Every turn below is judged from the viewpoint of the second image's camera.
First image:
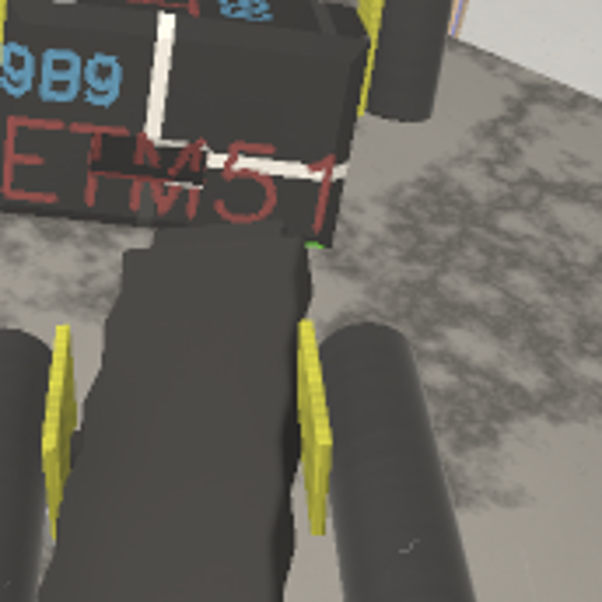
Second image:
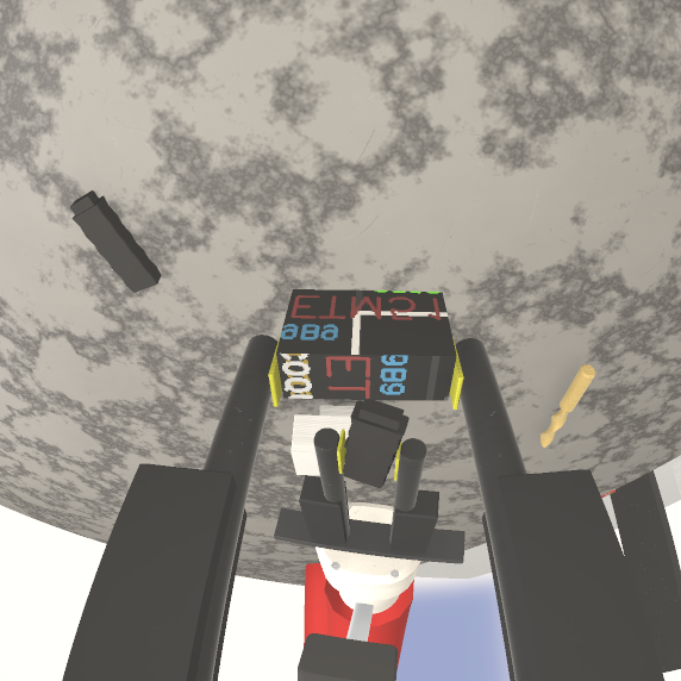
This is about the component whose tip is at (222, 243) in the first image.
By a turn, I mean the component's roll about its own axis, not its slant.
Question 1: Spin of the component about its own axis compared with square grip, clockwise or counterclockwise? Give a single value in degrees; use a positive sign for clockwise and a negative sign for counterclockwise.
9.5
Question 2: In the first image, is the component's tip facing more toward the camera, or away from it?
away
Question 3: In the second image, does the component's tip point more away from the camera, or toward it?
toward
